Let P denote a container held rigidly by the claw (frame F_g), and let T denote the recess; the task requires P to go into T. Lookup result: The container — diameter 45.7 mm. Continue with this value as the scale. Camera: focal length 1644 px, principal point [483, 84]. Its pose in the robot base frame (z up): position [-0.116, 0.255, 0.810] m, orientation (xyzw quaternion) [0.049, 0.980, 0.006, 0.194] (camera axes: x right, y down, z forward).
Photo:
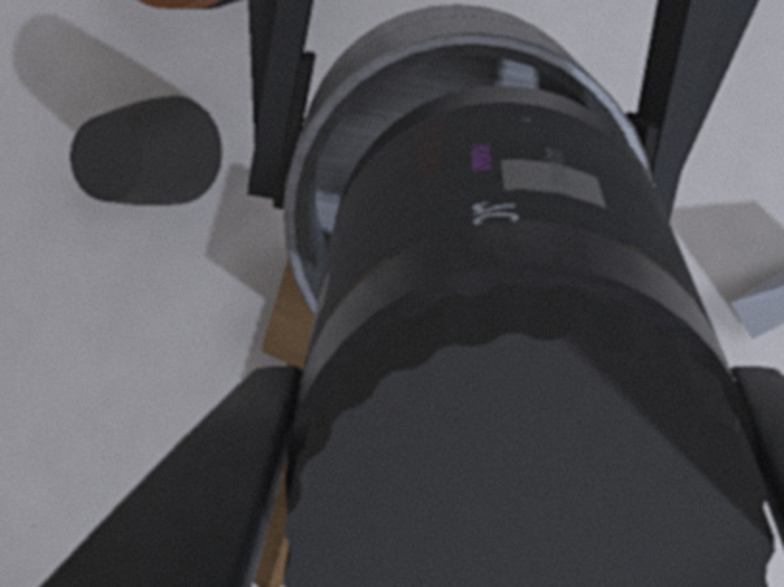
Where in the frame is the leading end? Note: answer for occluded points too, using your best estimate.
[499, 241]

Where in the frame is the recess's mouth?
[470, 218]

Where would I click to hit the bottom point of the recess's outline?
[470, 374]

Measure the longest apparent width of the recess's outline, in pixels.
324 px

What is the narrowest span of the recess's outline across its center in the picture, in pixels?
314 px

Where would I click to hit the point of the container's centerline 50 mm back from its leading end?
[513, 393]

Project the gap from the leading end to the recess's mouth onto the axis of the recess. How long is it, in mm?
Can't tell exactly when looking along the axis: roughly 0 to 16 mm. A side view would settle it.

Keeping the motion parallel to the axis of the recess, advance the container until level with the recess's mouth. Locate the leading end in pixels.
[494, 226]

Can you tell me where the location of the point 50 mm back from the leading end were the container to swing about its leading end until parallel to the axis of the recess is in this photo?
[531, 346]

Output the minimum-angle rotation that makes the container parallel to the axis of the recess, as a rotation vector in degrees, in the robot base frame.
[5, -3, 3]

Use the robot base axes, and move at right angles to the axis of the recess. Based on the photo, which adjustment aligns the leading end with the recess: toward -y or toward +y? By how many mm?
-y, 1.6 mm

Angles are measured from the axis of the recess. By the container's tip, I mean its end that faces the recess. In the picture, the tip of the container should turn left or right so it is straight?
left

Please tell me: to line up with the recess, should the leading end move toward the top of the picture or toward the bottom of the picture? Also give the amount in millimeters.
Up, 1.3 mm

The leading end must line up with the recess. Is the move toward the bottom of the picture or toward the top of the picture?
Up

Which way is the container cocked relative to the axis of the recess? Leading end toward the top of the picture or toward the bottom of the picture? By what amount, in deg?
Up, 6°

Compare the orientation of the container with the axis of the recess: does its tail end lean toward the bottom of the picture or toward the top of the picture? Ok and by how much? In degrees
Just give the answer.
Down, 6°
